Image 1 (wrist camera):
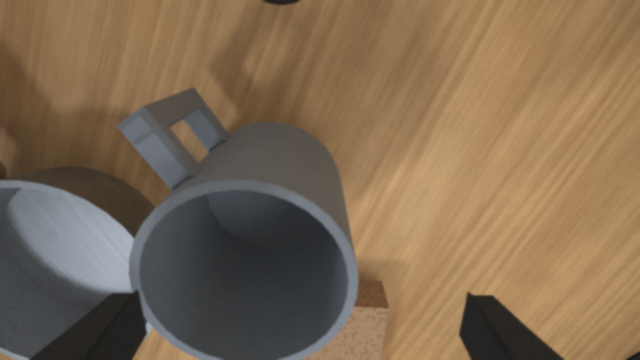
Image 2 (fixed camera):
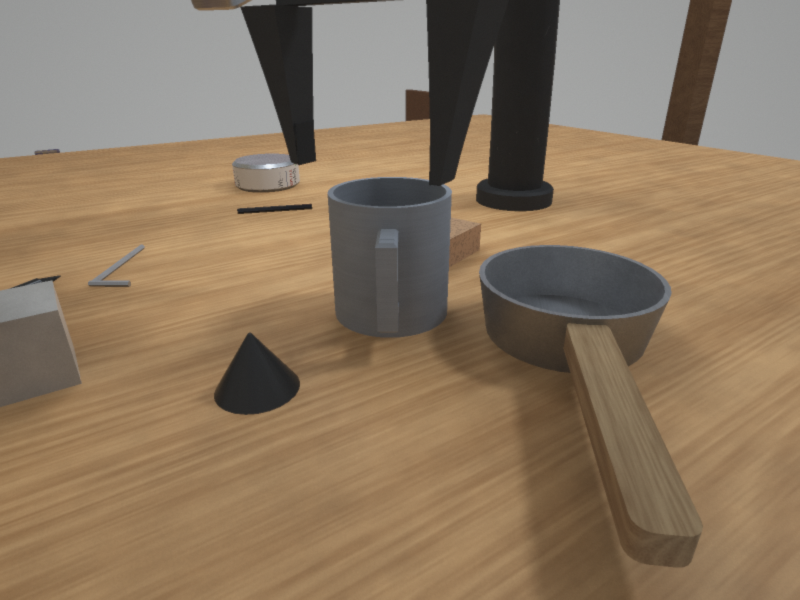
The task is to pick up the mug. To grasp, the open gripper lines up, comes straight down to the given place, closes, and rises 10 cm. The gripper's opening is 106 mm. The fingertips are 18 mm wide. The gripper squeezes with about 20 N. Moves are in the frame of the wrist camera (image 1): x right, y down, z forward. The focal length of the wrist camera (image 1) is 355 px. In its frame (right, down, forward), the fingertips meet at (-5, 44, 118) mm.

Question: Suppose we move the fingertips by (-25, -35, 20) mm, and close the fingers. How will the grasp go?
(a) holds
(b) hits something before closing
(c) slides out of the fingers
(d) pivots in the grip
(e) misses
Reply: a

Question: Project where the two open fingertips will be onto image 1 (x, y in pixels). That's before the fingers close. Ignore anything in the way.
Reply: (104, 201) and (378, 204)
